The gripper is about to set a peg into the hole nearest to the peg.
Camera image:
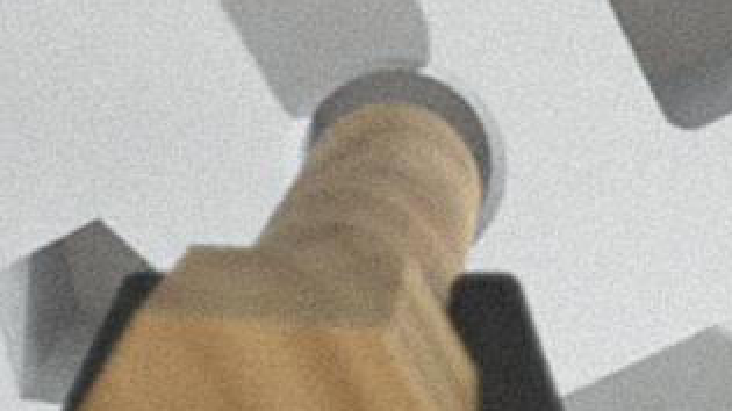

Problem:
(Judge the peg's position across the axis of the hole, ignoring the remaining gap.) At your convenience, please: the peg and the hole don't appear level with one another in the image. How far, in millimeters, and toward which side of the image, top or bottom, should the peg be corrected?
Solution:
Toward the bottom, 1.4 mm

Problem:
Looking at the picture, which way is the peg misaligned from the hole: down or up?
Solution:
Up

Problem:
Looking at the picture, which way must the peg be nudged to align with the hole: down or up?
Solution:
Down

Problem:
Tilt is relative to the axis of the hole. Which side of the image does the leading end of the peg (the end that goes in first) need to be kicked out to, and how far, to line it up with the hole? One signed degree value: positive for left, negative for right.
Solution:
3°

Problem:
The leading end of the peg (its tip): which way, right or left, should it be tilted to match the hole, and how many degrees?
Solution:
Left, 3°

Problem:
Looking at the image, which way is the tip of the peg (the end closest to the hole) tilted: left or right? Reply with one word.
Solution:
right
